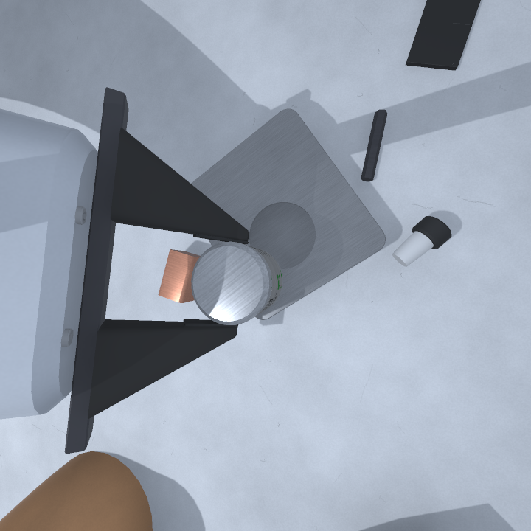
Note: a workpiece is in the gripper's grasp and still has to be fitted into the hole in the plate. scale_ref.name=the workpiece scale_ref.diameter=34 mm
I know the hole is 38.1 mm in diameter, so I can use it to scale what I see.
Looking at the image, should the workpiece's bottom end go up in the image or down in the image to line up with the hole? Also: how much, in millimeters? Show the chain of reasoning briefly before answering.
Leading end at (252, 280), hole at (281, 235)
Gap along the axis ≈ 10.5 mm
Pushed straight in, it lands at (257, 279)
Its miss has a component of 43.5 px down in the image
Scale that way ≈ 1.75 px/mm
Offset = 43.5 / 1.75 = 24.9 mm
=> up, 24.9 mm
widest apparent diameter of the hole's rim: 68 px
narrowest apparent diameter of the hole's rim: 65 px
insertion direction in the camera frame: [0.24, 0.02, 0.97]
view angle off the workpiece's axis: 17 degrees
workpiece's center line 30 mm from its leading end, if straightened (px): (231, 283)
